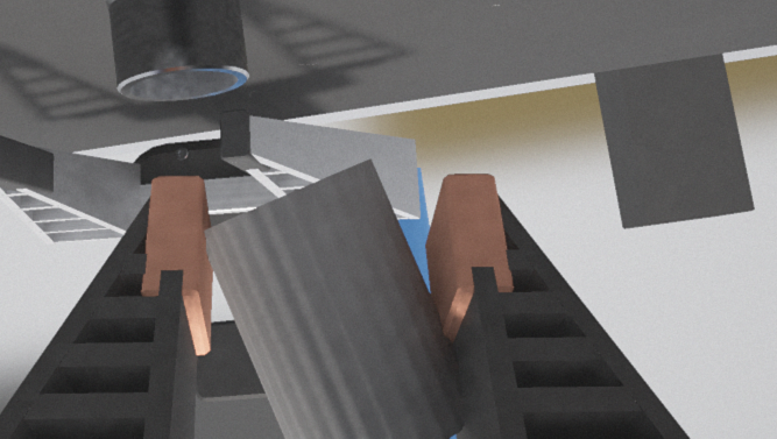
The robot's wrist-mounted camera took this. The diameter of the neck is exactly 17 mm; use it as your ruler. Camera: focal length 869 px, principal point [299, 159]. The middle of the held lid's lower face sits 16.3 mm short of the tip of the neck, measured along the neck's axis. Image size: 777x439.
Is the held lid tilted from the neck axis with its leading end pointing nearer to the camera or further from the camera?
nearer
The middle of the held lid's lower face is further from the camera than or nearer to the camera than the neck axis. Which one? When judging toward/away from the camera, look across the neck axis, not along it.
nearer
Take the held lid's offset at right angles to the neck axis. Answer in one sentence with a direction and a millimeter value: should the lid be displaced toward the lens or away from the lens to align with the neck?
It should be displaced 5.4 mm away from the lens.
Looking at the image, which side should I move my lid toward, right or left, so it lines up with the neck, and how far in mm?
Left, 10.7 mm
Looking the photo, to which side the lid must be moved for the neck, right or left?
Left
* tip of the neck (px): [184, 85]
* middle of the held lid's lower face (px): [284, 196]
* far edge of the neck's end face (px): [188, 99]
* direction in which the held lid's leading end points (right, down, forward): [-0.40, -0.92, 0.04]
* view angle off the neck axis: 76°
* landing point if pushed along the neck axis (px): [267, 65]
